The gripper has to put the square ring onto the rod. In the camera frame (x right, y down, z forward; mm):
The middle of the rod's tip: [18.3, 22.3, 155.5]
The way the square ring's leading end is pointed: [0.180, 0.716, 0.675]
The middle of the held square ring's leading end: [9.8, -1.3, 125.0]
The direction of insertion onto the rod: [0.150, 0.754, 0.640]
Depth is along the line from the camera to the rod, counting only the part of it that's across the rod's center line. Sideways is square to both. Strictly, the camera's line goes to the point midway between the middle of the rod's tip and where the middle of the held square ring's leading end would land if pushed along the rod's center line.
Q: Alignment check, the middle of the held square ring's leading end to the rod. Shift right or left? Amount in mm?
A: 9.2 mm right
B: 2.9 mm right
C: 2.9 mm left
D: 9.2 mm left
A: B

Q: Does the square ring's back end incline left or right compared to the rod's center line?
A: left

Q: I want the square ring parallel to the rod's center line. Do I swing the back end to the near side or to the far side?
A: far side

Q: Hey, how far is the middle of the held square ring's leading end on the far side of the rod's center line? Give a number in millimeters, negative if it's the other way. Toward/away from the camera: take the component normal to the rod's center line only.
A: -7.9
